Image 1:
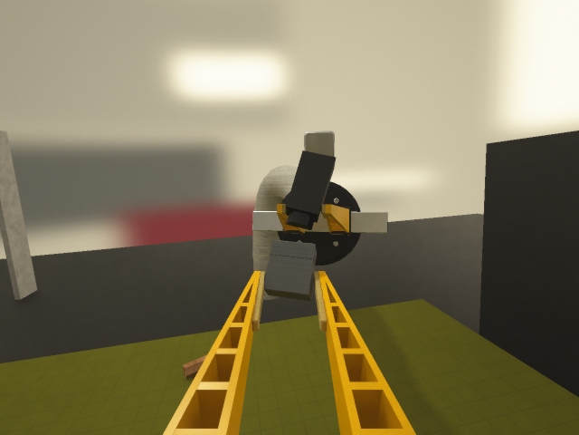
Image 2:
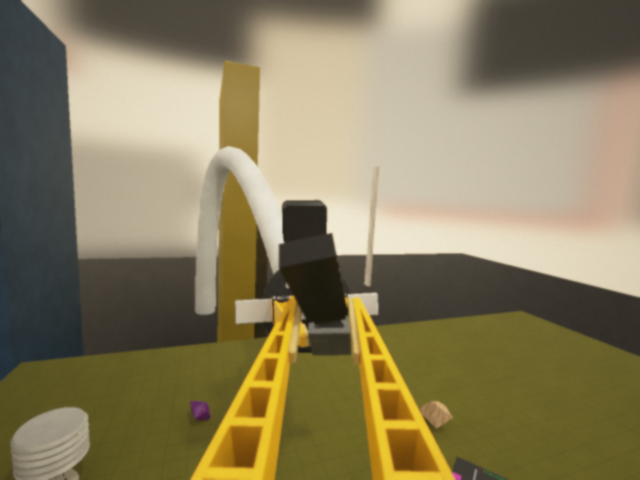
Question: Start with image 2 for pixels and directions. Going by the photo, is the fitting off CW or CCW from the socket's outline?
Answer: It's off 6° CCW.

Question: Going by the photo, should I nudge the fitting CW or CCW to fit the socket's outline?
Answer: Nudge it 6° CW.

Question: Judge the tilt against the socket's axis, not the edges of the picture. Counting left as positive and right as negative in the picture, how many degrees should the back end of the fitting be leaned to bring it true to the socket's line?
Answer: -7°

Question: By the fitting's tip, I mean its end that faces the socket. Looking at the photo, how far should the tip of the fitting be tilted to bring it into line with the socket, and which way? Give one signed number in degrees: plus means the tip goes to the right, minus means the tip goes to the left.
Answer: -7°

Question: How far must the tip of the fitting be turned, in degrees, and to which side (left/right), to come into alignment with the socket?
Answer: 7 degrees, left

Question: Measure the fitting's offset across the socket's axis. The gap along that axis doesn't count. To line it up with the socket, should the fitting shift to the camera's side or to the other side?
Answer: the other side

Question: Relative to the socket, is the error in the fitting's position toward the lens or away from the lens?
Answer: Toward the lens

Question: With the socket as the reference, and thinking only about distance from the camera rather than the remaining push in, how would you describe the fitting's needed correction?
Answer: Further from the camera
